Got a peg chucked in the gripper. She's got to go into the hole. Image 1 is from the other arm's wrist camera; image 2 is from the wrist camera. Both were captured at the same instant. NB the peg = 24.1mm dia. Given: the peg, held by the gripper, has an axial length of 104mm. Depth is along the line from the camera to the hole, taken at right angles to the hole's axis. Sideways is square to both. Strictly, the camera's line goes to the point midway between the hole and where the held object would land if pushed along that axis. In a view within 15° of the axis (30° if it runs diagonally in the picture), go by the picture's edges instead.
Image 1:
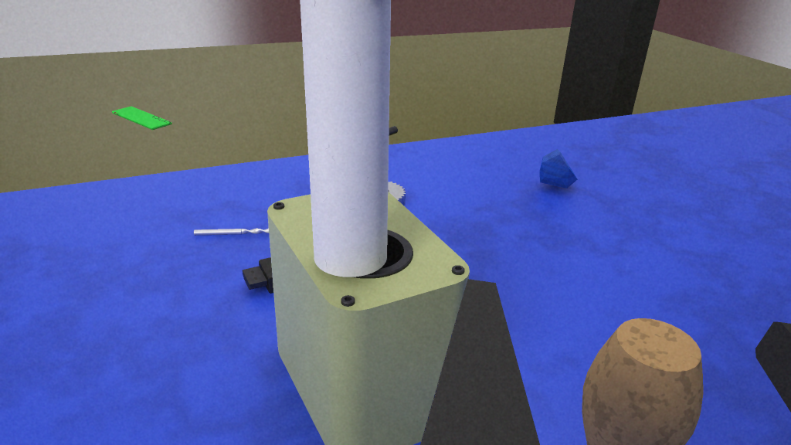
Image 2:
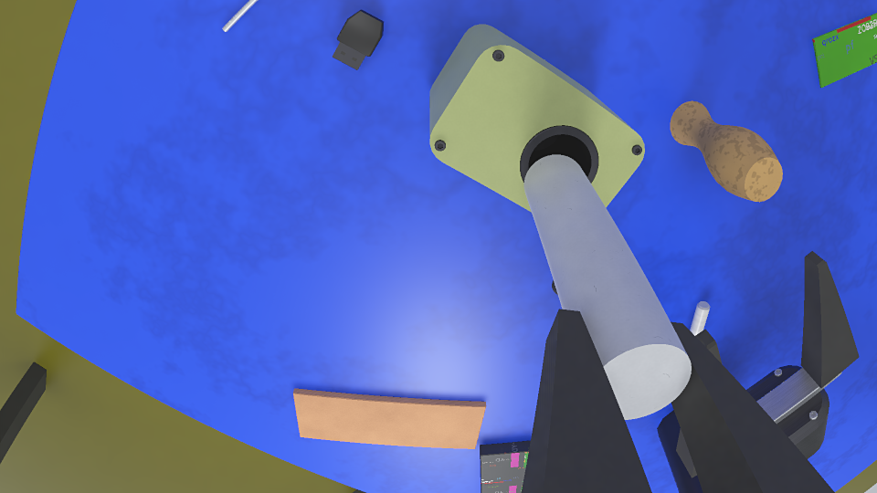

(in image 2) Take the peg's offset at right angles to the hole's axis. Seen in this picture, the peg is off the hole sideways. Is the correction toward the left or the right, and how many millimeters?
Toward the right, 5.5 mm

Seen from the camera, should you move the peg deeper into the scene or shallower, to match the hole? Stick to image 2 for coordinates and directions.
Shallower

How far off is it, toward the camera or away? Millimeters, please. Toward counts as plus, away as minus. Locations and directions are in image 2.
-5.4 mm
